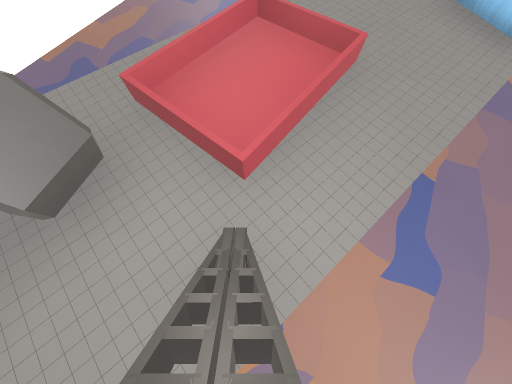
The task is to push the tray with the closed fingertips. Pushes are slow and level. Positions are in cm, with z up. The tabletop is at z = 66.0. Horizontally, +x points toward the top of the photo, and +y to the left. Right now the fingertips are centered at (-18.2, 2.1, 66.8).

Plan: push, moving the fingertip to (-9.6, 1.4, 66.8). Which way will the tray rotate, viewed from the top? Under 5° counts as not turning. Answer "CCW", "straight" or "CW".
straight

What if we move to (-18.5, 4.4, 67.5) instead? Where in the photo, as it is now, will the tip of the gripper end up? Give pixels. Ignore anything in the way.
(181, 234)

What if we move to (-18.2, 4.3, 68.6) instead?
(175, 222)

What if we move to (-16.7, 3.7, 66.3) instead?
(207, 206)
